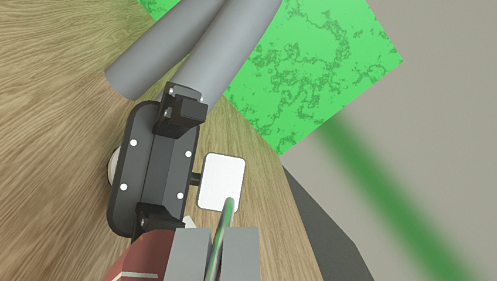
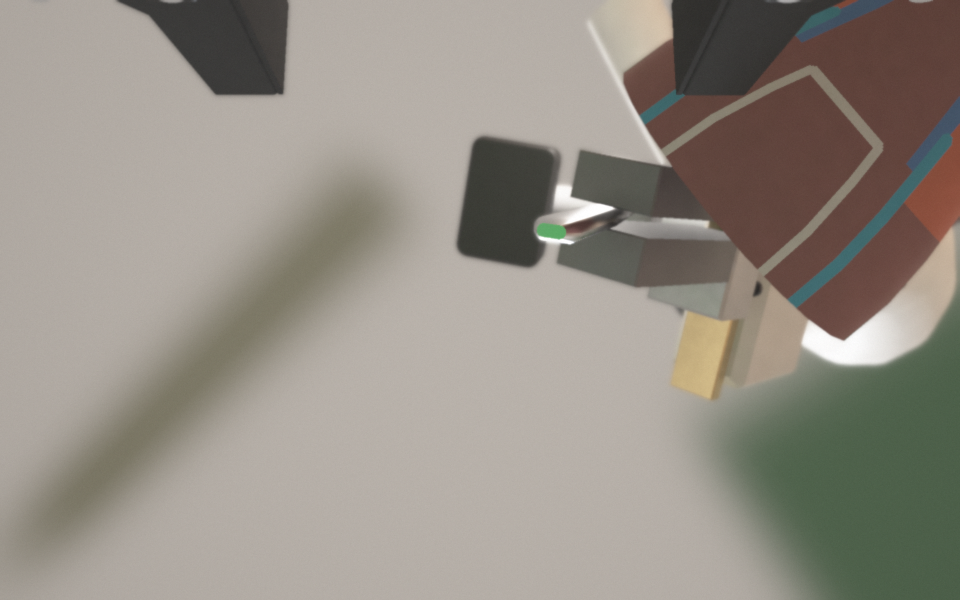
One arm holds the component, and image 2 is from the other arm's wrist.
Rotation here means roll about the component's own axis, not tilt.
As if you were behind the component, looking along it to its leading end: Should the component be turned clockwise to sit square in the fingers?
No
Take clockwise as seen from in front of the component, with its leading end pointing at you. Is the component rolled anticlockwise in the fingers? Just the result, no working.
Yes
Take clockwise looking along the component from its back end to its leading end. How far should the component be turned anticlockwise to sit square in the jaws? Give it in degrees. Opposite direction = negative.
5
